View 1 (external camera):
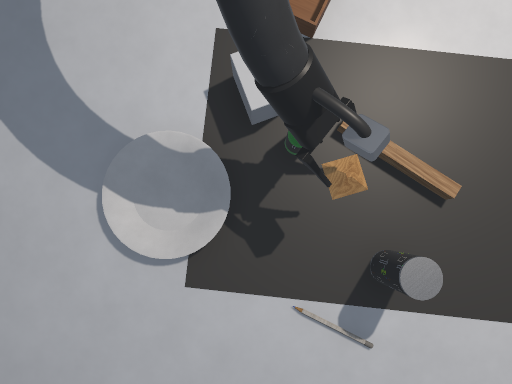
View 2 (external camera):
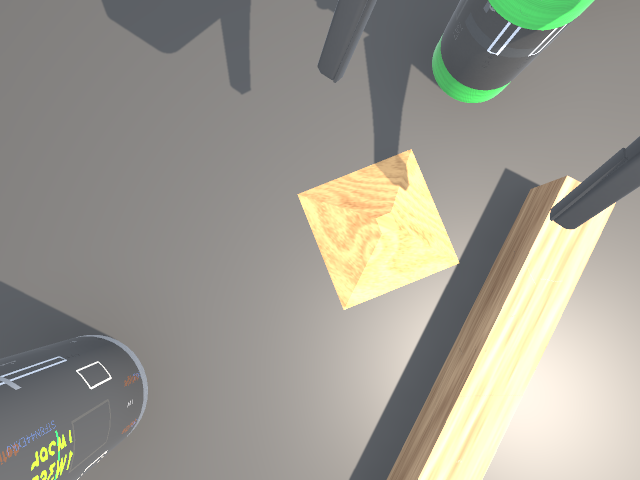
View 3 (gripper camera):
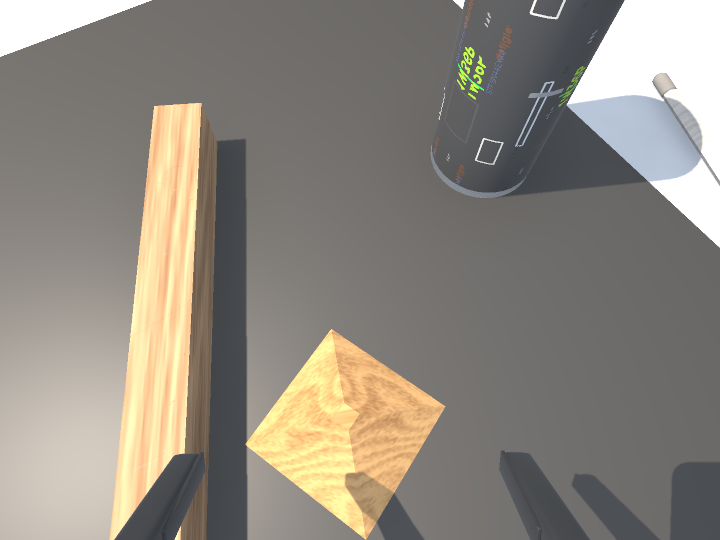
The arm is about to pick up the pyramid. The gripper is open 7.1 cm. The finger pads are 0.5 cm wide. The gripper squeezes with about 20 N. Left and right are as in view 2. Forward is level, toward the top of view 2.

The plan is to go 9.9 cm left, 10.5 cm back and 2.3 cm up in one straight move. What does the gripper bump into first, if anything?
The can
